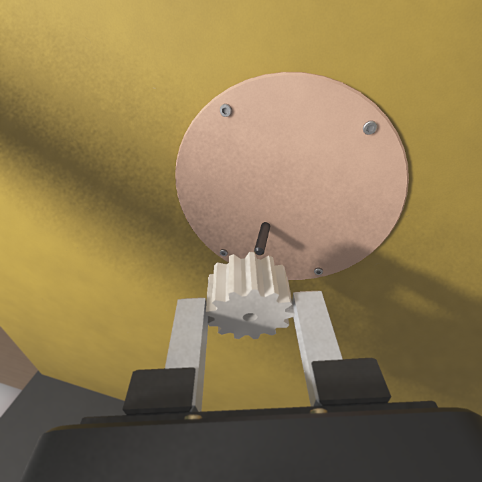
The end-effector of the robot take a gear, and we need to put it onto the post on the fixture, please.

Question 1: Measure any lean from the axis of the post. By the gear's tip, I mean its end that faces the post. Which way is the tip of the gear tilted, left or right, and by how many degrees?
Left, 14 degrees
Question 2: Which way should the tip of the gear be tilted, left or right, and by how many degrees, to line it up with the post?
Right, 14 degrees
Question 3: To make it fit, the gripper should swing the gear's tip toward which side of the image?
Right
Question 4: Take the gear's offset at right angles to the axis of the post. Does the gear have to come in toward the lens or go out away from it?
out
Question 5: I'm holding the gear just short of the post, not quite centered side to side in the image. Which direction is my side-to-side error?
Leftward.
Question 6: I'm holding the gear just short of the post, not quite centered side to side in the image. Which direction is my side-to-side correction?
Rightward.
